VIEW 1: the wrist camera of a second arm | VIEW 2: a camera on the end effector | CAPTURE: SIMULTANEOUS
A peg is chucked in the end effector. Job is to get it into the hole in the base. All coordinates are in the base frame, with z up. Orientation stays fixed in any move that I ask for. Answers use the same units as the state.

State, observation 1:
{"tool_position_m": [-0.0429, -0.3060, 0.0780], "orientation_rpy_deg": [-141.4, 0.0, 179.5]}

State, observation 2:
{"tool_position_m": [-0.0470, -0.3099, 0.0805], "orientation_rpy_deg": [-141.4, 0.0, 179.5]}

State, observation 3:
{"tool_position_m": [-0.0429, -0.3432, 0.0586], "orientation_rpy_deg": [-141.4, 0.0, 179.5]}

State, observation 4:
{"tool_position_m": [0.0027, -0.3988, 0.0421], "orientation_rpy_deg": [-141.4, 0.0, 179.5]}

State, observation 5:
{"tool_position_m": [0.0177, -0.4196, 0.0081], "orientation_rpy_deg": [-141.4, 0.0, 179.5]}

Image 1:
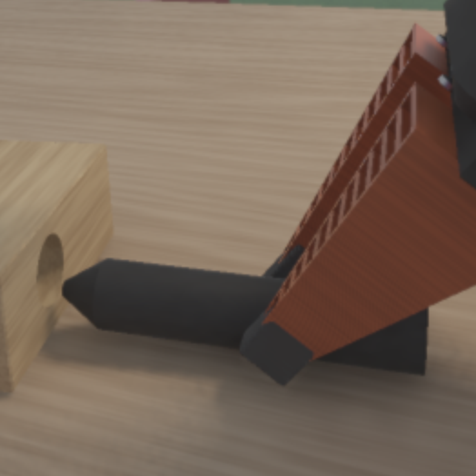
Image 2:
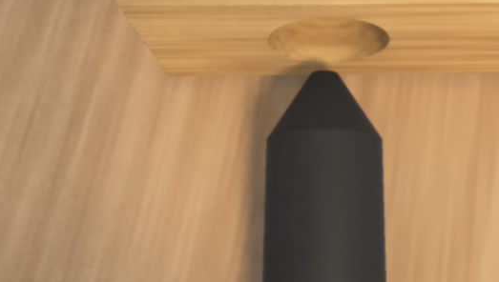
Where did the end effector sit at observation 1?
[-0.0429, -0.3060, 0.0780]
